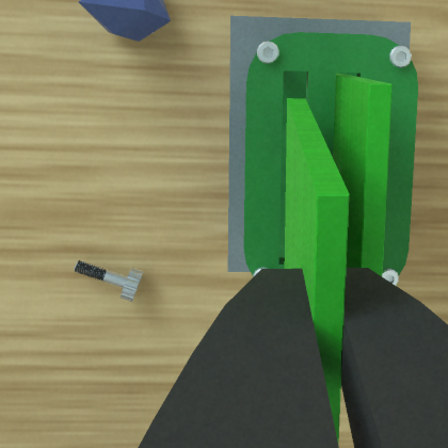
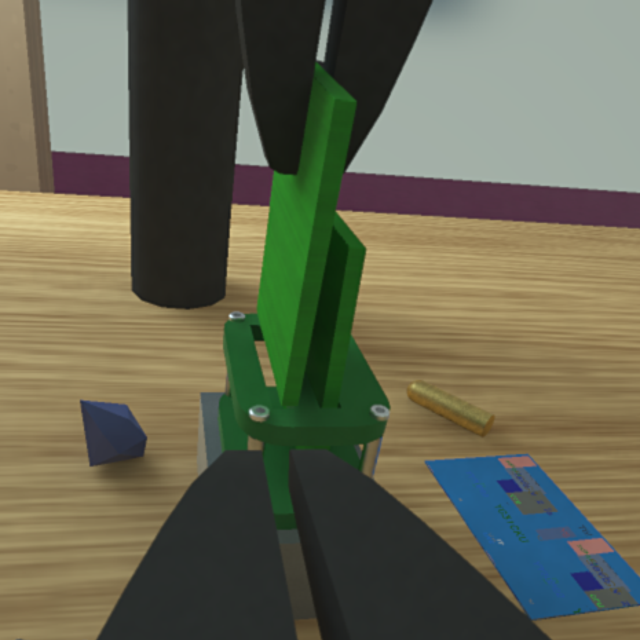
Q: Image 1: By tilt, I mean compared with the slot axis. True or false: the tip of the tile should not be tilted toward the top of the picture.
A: True
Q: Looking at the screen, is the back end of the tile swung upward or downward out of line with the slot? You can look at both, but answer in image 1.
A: downward
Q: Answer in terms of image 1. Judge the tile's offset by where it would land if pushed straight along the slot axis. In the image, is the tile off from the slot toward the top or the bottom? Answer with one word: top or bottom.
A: bottom
